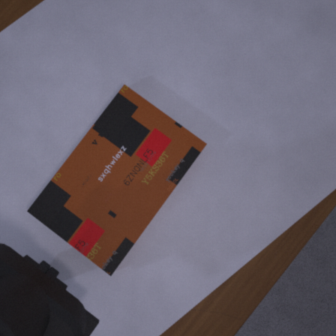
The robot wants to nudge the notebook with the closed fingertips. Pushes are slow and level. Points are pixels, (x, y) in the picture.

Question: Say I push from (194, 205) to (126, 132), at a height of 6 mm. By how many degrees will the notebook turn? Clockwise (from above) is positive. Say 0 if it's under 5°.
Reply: -41
